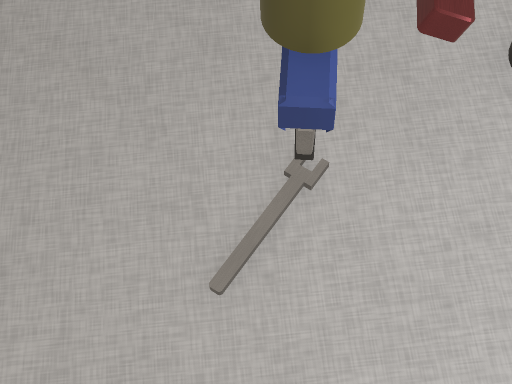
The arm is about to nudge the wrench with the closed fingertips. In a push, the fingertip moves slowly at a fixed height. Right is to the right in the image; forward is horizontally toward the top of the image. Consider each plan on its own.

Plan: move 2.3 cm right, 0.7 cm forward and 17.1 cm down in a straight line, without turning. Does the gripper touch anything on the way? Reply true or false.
true

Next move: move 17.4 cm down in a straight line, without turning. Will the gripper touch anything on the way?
Yes

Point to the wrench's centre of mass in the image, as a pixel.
(271, 214)

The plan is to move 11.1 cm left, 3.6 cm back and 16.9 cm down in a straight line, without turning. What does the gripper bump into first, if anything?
The table

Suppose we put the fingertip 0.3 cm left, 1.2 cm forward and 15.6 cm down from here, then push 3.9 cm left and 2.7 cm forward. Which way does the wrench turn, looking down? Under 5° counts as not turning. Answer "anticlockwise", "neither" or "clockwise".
anticlockwise

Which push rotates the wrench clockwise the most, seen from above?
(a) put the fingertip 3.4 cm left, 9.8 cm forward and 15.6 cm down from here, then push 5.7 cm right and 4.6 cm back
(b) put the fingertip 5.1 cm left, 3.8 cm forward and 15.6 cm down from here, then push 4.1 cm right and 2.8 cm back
(a)

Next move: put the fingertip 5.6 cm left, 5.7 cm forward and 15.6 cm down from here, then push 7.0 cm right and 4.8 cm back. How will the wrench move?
It slides, and turns clockwise by about 30° (seen from above).

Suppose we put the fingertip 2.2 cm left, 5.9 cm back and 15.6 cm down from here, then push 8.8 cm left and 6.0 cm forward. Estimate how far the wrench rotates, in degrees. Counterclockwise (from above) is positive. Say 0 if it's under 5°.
-36

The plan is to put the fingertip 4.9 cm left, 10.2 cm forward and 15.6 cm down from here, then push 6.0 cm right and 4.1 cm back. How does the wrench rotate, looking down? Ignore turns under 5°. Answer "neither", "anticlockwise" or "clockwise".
clockwise

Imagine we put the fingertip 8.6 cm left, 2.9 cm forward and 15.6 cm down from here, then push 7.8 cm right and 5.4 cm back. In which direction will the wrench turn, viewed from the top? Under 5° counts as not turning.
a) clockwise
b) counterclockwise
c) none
b

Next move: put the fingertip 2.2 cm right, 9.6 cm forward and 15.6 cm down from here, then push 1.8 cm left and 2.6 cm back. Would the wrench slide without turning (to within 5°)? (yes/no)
yes

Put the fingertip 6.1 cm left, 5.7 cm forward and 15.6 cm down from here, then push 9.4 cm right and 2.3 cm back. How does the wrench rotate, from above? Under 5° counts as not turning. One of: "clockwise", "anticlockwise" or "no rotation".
clockwise
